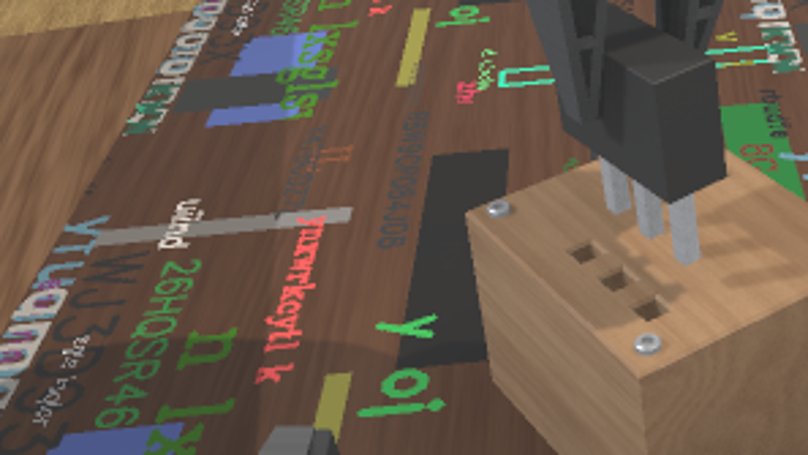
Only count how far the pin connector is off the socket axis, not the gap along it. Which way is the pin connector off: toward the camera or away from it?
Away from the camera, 5 mm.
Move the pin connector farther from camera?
No
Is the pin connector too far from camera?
Yes
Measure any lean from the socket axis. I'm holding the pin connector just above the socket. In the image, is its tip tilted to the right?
Yes
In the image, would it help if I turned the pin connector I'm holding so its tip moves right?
No
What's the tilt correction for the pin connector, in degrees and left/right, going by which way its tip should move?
2.1° left
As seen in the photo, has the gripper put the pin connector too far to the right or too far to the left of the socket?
It has put it too far to the right.
